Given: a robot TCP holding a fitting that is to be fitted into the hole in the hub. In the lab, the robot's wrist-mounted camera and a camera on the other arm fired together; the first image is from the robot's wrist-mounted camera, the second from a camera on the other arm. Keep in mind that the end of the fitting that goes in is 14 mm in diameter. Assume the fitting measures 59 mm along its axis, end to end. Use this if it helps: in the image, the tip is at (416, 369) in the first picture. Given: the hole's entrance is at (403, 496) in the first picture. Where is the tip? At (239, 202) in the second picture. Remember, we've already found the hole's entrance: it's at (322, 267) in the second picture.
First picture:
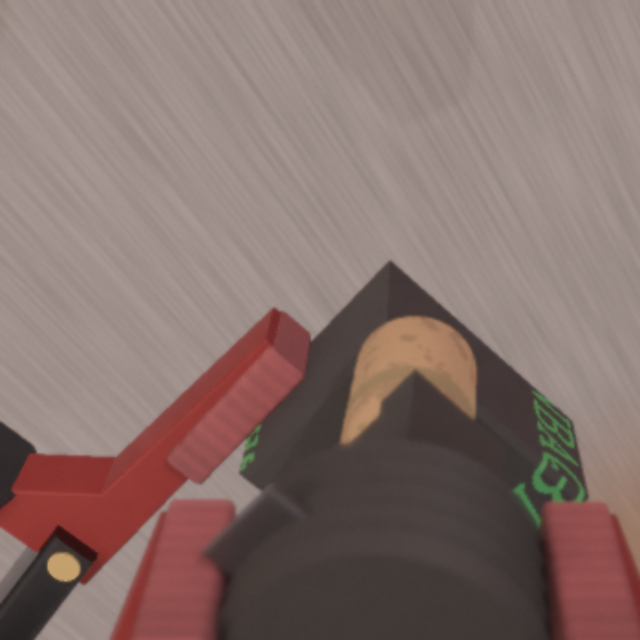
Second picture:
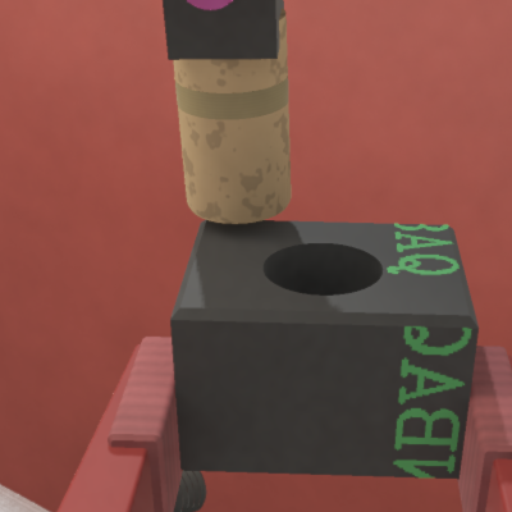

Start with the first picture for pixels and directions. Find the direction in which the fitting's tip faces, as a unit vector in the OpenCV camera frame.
[0.08, -0.54, 0.84]

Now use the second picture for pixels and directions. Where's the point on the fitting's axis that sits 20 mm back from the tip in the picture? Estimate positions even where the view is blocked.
(230, 50)

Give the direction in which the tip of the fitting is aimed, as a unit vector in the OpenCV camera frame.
[0.02, 0.82, 0.57]

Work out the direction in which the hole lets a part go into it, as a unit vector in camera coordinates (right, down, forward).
[-0.01, 0.84, 0.54]

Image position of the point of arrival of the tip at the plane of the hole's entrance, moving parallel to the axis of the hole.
(239, 218)

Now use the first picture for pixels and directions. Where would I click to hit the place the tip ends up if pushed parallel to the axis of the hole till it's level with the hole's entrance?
(416, 361)

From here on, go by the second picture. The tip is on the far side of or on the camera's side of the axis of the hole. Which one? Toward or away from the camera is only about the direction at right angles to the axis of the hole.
Far side

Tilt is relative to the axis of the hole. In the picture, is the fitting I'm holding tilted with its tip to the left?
No

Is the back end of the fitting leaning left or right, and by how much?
Left, 2°

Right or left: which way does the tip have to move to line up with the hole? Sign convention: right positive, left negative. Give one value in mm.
+10.7

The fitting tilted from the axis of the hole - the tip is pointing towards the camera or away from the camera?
Away

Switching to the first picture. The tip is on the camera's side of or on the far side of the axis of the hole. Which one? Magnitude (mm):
Camera's side, 18.6 mm

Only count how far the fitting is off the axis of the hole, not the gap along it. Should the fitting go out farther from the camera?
Yes
